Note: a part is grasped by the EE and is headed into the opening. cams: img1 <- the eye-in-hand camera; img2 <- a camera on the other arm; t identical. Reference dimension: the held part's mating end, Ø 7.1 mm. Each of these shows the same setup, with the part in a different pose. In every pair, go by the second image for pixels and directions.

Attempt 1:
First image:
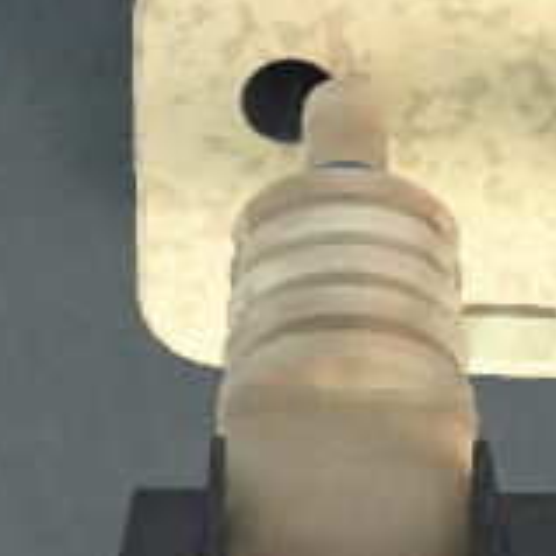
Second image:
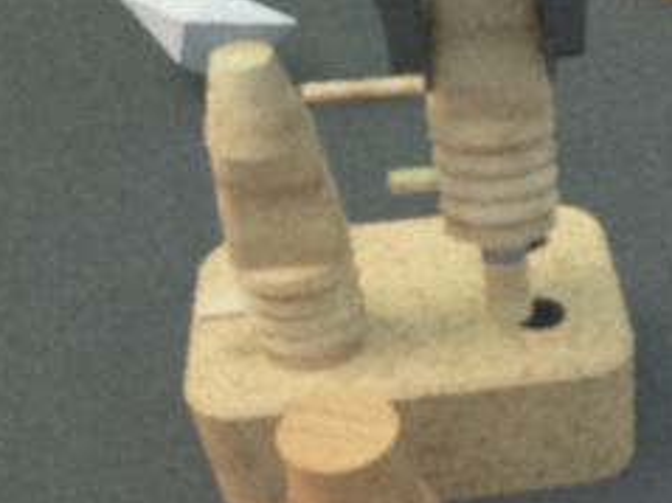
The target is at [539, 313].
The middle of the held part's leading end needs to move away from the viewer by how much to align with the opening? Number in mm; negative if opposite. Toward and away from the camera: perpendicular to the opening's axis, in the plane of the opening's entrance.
0
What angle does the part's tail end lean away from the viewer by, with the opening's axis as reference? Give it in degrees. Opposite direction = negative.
11
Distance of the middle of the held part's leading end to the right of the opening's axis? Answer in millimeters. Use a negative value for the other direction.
-5
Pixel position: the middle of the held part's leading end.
[509, 313]
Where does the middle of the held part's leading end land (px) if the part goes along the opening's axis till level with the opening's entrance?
[510, 317]

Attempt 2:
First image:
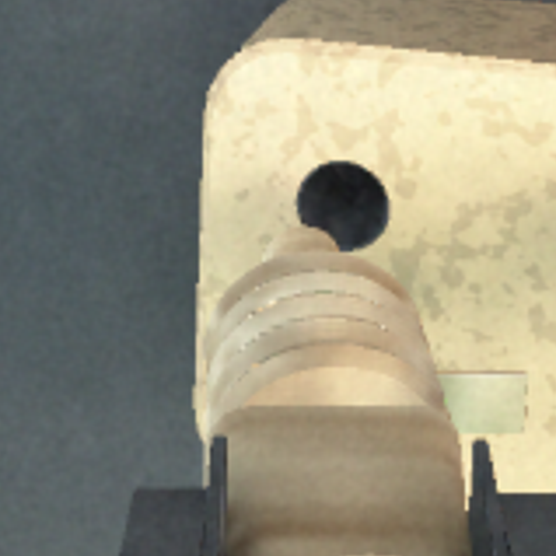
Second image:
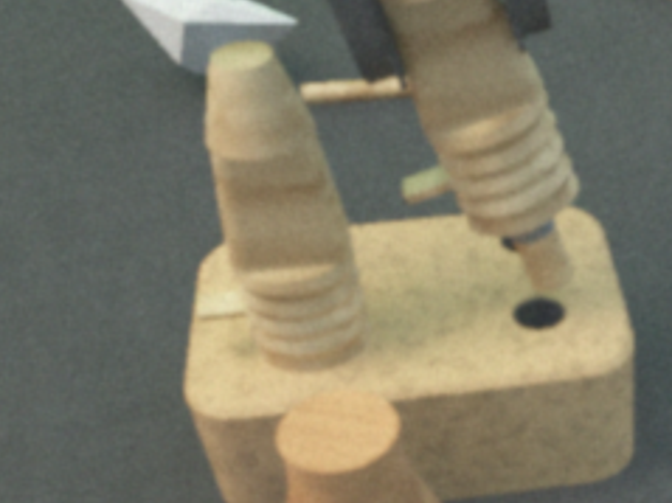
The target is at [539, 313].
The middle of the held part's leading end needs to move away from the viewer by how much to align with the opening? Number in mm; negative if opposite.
-5
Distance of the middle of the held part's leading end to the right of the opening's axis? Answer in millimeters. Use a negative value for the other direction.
3
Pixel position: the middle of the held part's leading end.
[553, 278]
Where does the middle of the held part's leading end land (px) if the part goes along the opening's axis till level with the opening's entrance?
[554, 295]

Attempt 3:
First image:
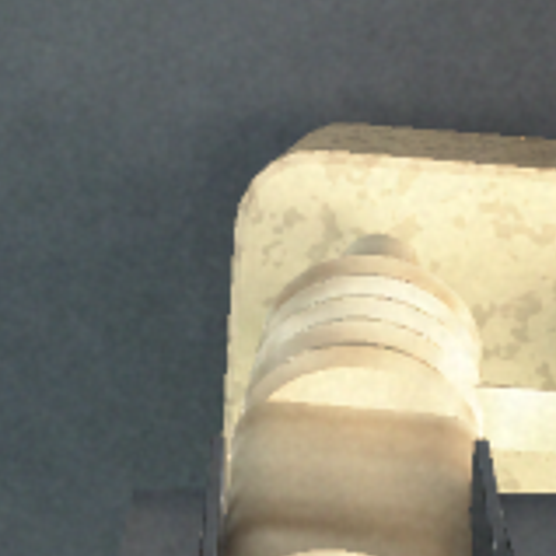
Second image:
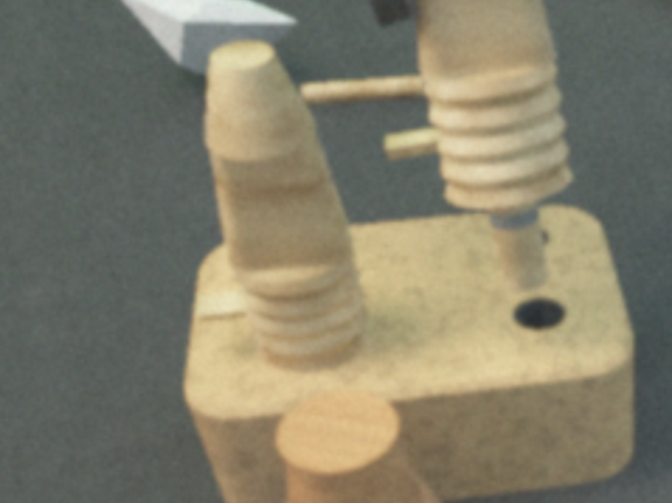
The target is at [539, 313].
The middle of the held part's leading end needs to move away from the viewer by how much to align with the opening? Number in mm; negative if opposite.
7
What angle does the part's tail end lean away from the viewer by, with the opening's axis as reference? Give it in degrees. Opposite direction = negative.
12
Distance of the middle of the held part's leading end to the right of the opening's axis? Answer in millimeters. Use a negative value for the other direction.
-2
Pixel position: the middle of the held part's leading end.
[525, 283]
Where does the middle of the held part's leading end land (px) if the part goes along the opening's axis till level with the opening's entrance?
[530, 342]

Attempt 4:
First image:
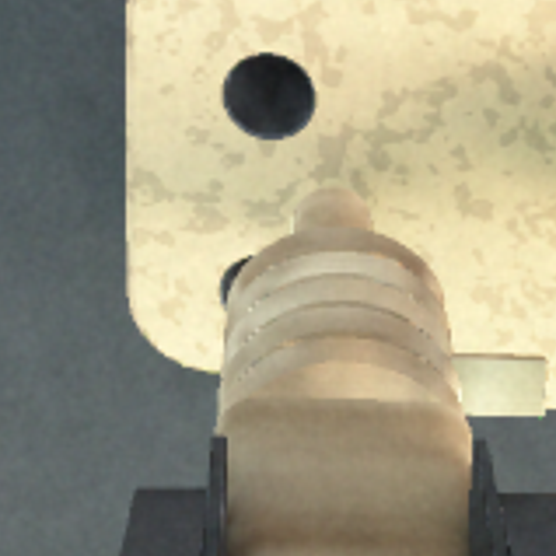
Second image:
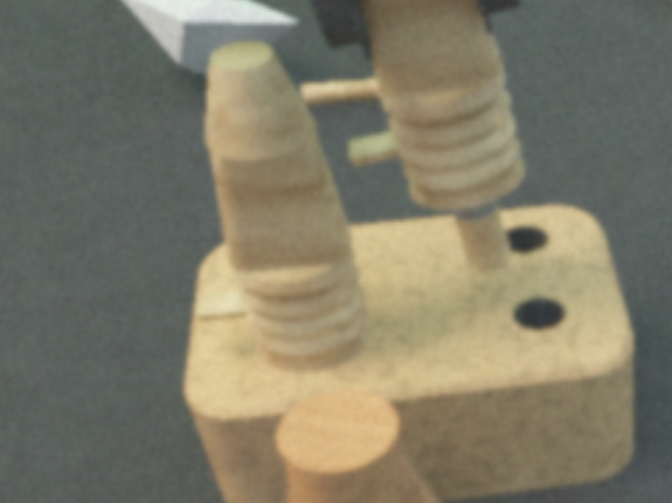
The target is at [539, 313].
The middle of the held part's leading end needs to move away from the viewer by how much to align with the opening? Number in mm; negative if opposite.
-9
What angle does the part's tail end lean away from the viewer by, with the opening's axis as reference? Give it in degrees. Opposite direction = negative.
0
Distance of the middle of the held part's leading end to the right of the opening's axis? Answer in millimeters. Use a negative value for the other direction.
-7
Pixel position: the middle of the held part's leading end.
[488, 258]
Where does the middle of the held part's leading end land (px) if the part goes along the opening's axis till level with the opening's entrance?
[491, 283]
